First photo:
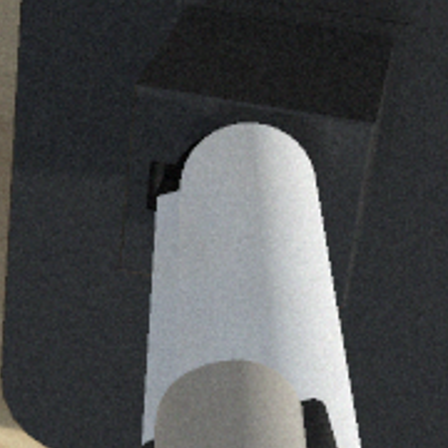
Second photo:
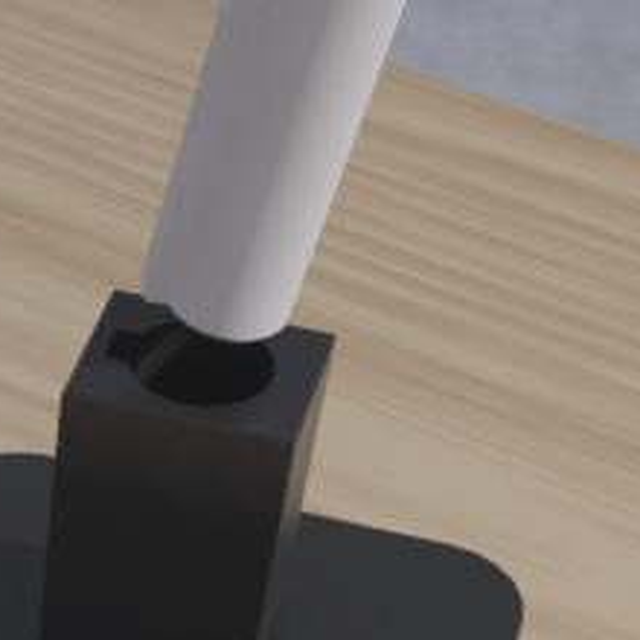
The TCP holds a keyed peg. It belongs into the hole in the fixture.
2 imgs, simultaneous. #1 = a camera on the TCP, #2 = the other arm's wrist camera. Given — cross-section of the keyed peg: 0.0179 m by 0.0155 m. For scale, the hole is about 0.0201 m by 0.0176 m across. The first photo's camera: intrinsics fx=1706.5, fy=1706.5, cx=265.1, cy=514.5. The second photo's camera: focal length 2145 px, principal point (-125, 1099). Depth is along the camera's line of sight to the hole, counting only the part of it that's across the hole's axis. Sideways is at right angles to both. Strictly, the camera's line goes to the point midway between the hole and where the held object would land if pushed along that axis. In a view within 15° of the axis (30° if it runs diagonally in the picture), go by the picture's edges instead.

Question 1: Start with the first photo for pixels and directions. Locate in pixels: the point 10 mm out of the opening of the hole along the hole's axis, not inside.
(230, 229)

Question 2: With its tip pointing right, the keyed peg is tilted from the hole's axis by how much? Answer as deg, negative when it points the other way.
-8.7

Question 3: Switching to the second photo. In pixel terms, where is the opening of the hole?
(201, 362)

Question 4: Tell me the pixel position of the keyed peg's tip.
(223, 304)

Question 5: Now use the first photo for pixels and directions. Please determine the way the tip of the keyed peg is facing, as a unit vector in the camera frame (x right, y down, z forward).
[-0.03, -0.51, 0.86]

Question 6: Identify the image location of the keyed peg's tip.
(248, 186)

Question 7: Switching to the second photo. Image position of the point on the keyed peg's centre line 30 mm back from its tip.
(304, 64)

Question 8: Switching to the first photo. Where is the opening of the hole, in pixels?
(242, 200)

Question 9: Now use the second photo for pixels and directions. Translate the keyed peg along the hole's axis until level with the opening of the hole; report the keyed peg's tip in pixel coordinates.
(216, 346)

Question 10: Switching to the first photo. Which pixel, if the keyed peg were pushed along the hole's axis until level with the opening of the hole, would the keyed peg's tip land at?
(254, 170)

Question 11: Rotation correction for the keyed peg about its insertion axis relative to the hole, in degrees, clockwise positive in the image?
+22.5

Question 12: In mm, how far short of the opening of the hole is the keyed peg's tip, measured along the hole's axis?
6 mm

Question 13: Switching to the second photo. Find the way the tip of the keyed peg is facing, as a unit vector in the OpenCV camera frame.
[-0.16, 0.55, 0.82]

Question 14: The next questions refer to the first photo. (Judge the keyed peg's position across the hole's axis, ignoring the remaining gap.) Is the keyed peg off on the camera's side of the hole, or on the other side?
the camera's side

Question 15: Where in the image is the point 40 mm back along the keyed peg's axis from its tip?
(258, 333)

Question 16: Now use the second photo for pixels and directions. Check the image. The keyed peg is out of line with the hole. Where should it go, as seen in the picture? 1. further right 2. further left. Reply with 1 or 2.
2

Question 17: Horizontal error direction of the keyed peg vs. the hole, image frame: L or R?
R
